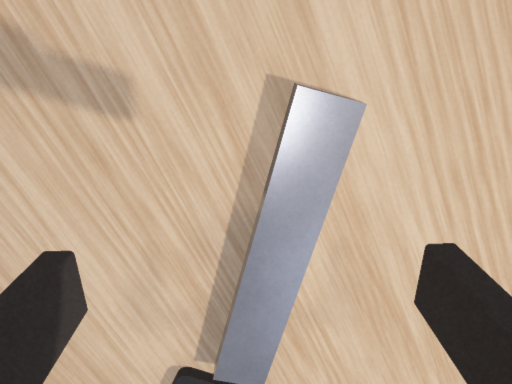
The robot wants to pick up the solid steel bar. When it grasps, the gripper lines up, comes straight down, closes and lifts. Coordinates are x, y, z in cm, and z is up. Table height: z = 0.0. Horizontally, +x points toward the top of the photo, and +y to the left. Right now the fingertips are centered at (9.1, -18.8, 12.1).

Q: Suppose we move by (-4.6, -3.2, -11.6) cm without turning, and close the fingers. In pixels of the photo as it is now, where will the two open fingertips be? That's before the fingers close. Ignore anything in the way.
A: (217, 231) and (375, 228)

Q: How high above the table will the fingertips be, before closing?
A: 0.5 cm

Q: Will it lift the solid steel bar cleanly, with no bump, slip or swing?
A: No.

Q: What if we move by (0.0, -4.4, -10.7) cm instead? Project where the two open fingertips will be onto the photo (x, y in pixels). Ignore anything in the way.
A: (233, 171) and (410, 168)

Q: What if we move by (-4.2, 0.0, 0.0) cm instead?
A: (105, 374) and (397, 367)

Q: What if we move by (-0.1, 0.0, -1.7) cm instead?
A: (103, 253) and (396, 247)

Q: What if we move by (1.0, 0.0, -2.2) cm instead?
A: (104, 220) and (394, 215)
